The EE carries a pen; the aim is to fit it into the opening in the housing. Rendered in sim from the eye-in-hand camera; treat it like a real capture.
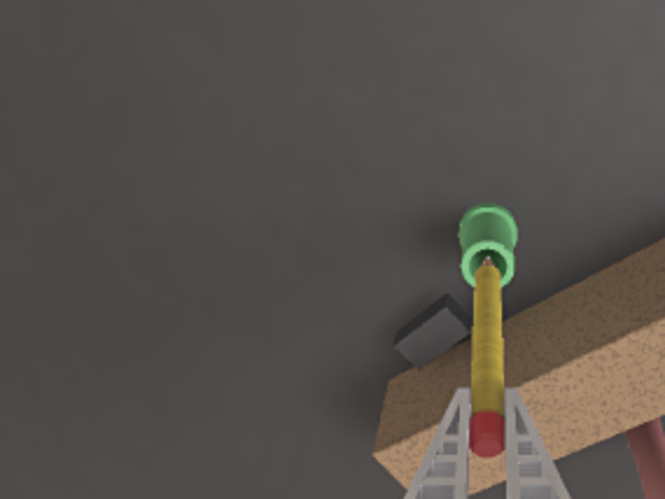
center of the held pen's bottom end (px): (487, 257)
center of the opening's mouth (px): (487, 267)
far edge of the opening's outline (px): (487, 284)
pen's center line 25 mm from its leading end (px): (487, 296)
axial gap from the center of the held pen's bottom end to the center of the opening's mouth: 13 mm
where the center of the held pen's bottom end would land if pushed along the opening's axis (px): (487, 241)
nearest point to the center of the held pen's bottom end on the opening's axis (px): (487, 283)
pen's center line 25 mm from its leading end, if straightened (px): (487, 291)
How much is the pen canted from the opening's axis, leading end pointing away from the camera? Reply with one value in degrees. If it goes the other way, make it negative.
-3
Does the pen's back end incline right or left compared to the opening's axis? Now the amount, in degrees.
0°
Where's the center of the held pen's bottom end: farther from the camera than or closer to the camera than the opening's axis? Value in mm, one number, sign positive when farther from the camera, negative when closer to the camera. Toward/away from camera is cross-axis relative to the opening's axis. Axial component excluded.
-10
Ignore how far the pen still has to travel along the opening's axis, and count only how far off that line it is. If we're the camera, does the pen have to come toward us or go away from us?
away from us
